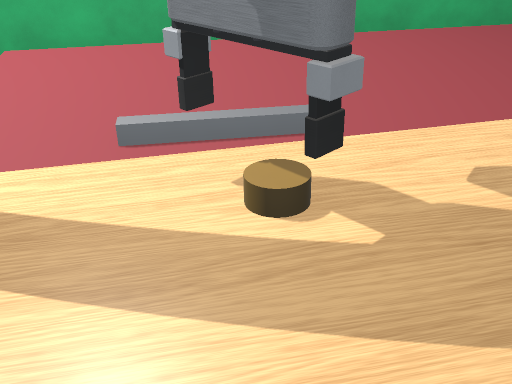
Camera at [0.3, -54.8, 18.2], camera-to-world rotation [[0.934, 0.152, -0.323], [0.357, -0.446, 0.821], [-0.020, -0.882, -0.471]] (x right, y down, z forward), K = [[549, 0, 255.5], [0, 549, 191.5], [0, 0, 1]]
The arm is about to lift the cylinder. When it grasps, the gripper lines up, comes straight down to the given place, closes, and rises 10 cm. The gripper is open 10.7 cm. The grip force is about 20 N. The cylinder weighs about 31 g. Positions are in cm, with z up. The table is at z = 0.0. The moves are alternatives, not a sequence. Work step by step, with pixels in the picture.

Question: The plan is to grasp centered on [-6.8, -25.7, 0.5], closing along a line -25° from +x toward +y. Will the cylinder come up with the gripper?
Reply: Open fingertips: [261, 189] and [394, 250]
Their height above the table: 0.5 cm
Way in: a finger hits the cylinder at [262, 161].
Answer: No

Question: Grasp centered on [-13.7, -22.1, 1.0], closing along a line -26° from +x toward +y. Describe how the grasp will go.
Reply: Open fingertips: [195, 150] and [294, 196]
Their height above the table: 1.0 cm
Way in: a finger hits the cylinder at [308, 180].
Answer: A finger hits the cylinder on the way in.

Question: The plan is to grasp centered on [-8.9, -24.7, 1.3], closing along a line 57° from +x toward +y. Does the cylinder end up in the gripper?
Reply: Open fingertips: [225, 220] and [353, 171]
Their height above the table: 1.3 cm
Way in: clear.
The fingers overlap it by 0.8 cm from their tips.
Width at the pads: 4.3 cm
Once gripped, the pads press on it about 20° from head-on.
Weight: about 31 g
Center of mass: [277, 187], 1.5 cm horizontally from the middle of where it's gripped
The pads can hold that.
Answer: Yes
